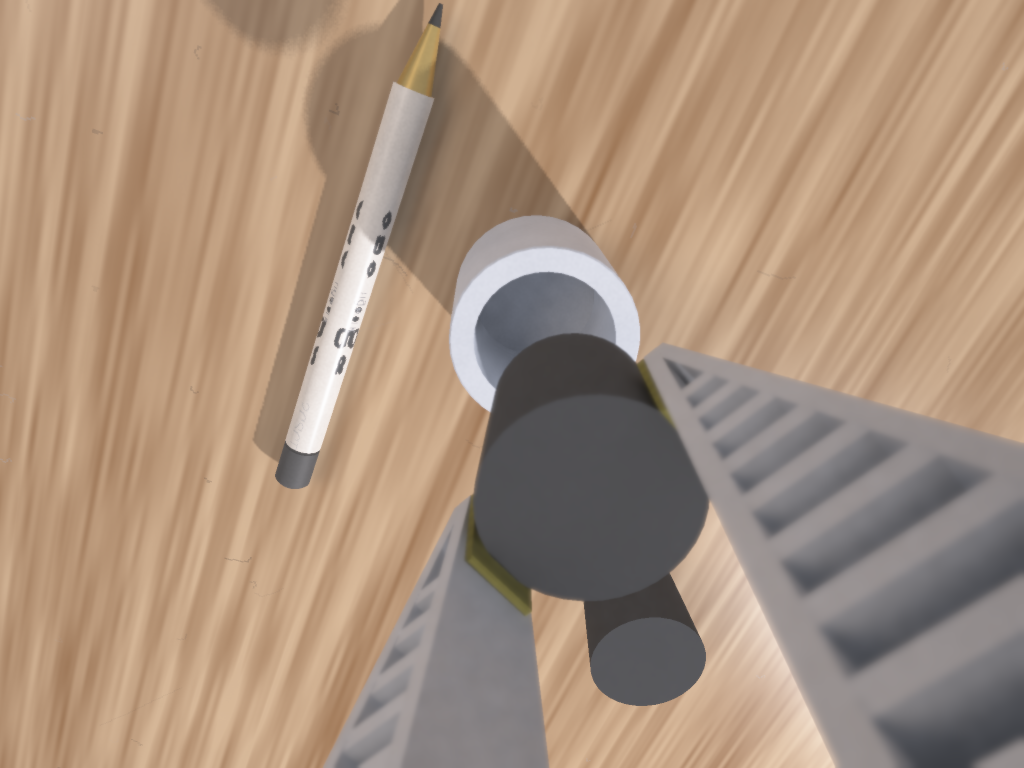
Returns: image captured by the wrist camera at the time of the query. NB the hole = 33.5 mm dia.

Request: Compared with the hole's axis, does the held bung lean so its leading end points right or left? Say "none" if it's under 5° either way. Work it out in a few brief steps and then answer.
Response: Leading end at [571, 408]
30 mm back along its center line: [586, 483]
If it were straight, that would be at [592, 489]
The difference has a component of 4.3 px left
At about 6.4 px/mm, that's 4.3 / 6.4 = 0.7 mm
Its back end leans asin(0.7 / 30) = 1° that way, so its leading end points right
Answer: none
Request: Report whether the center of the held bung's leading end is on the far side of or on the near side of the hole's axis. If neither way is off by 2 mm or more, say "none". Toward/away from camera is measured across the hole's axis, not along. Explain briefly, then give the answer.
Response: Leading end at [571, 408], hole at [544, 341]
Gap along the axis ≈ 29.8 mm
Pushed straight in, it lands at [557, 354]
Its miss has a component of 15.1 px to the far side
Scale that way ≈ 3.97 px/mm
Offset = 15.1 / 3.97 = 3.8 mm
Answer: Far side
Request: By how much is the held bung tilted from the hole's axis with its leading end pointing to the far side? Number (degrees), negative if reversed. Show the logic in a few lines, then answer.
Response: Leading end at [571, 408]
30 mm back along its center line: [586, 483]
If it were straight, that would be at [592, 489]
The difference has a component of 7.3 px to the near side
At about 5.45 px/mm, that's 7.3 / 5.45 = 1.3 mm
Its back end leans asin(1.3 / 30) = 2° that way, so its leading end points to the far side
Answer: 2
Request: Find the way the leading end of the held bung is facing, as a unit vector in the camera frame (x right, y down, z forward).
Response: [0.00, -0.36, 0.93]
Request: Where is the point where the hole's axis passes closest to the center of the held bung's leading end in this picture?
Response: [556, 393]
